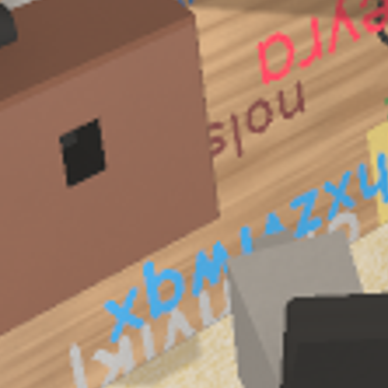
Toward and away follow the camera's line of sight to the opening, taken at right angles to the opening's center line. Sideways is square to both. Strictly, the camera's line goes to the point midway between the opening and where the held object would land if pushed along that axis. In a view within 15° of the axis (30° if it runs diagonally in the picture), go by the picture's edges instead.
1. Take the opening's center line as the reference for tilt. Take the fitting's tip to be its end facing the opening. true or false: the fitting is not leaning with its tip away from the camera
false
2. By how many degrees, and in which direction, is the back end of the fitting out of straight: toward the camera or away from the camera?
9.2°, toward the camera
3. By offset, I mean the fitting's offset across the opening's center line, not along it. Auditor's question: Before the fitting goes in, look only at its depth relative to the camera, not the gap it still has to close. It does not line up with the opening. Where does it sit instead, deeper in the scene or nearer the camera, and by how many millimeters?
Deeper in the scene, 1.4 mm
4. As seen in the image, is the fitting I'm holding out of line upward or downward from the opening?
upward
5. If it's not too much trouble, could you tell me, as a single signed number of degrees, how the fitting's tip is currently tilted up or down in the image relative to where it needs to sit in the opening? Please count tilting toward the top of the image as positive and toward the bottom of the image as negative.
+18.8°
